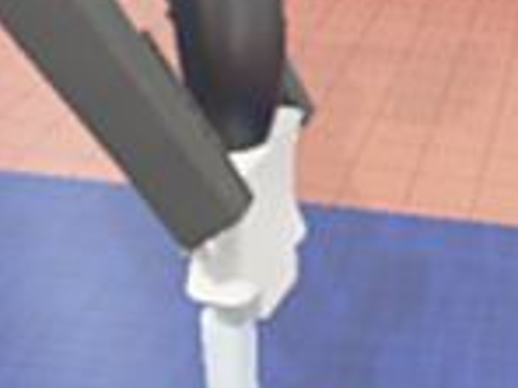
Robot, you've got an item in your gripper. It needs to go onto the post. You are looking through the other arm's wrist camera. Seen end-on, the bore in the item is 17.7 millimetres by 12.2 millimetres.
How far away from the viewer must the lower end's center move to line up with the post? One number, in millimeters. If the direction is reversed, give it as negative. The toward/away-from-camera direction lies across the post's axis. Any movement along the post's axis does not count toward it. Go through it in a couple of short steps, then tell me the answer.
Lower end at (251, 292), post at (228, 311)
Gap along the axis ≈ 3.6 mm
Pushed straight on, it lands at (251, 305)
Its miss has a component of 6.1 px away from the viewer
Scale that way ≈ 2.05 px/mm
Offset = 6.1 / 2.05 = 3.0 mm
Answer: -3.0
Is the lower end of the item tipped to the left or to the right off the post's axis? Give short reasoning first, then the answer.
Lower end at (251, 292)
50 mm back along its center line: (234, 78)
If it were straight, that would be at (244, 79)
The difference has a component of 9.7 px to the left
At about 4.58 px/mm, that's 9.7 / 4.58 = 2.1 mm
Its top leans asin(2.1 / 50) = 2° that way, so its lower end points to the right
Answer: right
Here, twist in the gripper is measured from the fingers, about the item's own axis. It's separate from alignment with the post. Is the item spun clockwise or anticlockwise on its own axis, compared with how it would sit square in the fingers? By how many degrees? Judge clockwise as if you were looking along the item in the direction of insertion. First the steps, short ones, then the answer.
Across its lower end, its midline runs from (221, 287) to (281, 298)
Square in the fingers, that would run from (220, 288) to (282, 296)
So it's rolled about 6° clockwise
Answer: 6° clockwise
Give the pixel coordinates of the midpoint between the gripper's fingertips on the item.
(256, 177)
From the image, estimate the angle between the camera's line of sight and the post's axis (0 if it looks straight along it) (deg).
59
